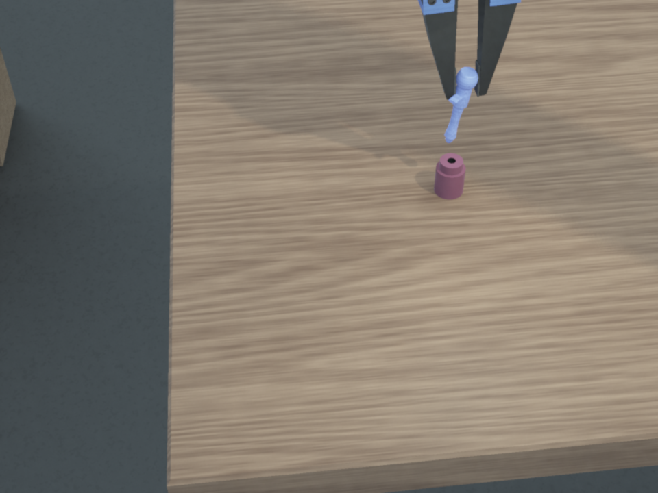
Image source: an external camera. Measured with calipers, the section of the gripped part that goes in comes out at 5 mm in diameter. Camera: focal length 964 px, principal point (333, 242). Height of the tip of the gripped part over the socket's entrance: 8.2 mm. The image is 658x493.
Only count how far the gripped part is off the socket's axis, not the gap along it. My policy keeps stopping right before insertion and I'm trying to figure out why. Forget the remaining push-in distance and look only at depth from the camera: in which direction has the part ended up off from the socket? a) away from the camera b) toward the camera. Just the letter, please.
a
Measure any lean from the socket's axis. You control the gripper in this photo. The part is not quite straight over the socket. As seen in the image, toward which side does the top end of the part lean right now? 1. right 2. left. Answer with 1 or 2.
1
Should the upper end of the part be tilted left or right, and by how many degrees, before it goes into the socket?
Left, 8.1 degrees
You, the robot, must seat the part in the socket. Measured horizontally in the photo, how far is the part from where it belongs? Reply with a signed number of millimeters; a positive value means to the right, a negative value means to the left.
-3.1 mm
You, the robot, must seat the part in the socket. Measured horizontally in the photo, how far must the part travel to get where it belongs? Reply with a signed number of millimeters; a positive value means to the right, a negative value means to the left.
+3.1 mm
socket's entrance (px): (451, 160)
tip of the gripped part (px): (448, 141)
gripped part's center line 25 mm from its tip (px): (457, 110)
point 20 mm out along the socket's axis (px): (454, 135)
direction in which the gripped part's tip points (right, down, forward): [-0.13, 0.67, 0.73]
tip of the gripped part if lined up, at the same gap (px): (452, 150)
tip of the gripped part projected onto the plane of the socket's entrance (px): (447, 151)
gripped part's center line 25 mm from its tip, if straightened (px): (451, 109)
